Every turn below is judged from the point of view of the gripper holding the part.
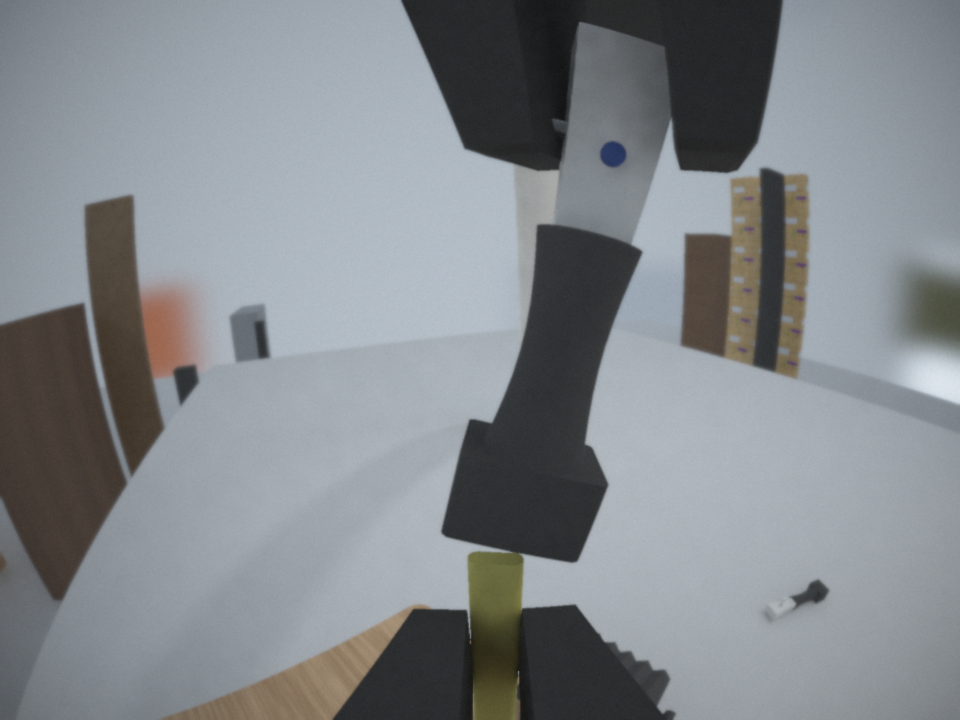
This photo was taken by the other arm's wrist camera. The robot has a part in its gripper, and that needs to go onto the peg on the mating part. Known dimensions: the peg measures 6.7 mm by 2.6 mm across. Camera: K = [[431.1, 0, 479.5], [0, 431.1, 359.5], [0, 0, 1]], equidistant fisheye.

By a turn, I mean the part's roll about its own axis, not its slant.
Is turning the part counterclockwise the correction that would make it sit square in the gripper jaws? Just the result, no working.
No
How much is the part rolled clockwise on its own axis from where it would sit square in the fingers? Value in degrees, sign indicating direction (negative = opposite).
-24
